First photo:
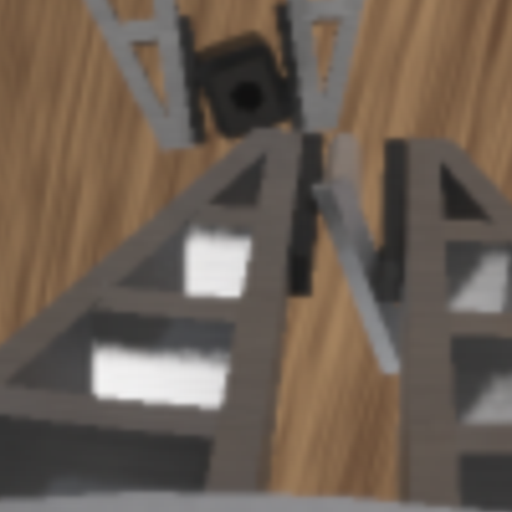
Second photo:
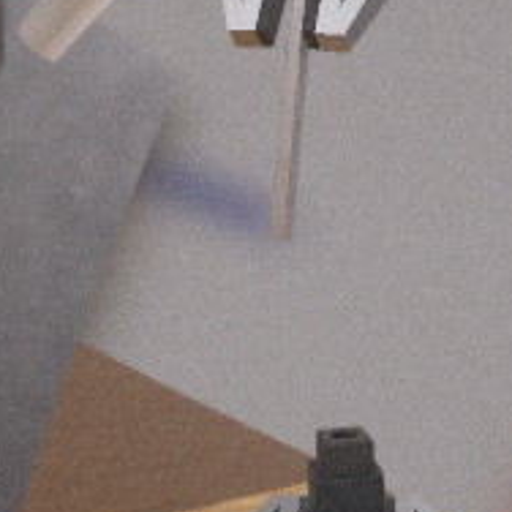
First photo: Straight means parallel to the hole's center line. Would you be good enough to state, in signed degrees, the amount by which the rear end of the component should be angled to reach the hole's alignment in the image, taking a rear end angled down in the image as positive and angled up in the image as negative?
+3°
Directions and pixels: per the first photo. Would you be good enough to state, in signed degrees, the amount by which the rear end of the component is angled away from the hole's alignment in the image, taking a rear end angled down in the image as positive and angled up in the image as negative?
-3°
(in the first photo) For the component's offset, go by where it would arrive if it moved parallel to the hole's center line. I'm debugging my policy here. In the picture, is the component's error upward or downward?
Downward
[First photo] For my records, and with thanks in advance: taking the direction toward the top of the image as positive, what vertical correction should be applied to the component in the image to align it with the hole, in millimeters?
+1.9 mm
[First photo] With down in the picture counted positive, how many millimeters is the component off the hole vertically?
1.9 mm
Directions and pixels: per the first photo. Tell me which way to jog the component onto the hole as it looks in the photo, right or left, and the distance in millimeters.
Left, 9.3 millimeters
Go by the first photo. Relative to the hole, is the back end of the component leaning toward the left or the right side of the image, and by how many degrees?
Toward the left side, 7 degrees
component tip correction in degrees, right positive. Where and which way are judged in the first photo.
-7
